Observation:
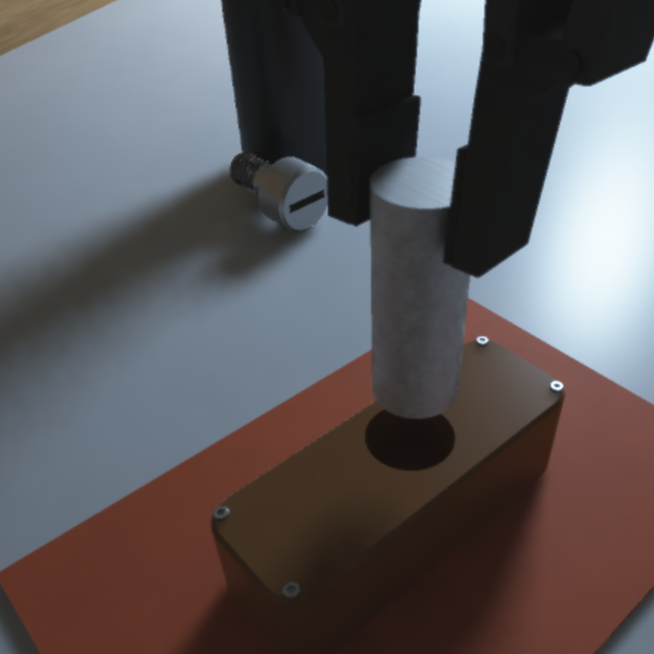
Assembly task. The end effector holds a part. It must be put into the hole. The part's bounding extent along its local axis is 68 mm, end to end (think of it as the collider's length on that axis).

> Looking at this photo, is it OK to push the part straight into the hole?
Yes. It's lined up and straight, so slide it straight in.
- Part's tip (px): (415, 387)
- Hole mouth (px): (409, 435)
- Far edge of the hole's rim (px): (411, 404)
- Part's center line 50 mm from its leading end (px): (421, 247)
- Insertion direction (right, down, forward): [0.01, 0.74, 0.67]
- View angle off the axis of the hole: 42.5°
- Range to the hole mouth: 22.9 cm
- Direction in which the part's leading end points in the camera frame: [0.01, 0.74, 0.67]
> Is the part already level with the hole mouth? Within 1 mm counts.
No
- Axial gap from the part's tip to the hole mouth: 22.0 mm
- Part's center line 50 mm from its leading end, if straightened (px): (421, 247)
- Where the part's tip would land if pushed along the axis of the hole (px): (412, 436)
